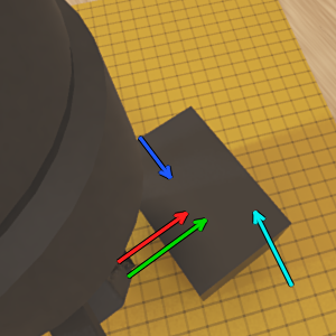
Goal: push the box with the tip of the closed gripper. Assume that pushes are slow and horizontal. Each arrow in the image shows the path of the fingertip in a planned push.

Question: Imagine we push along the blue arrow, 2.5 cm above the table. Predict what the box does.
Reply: It slides along with almost no turn.
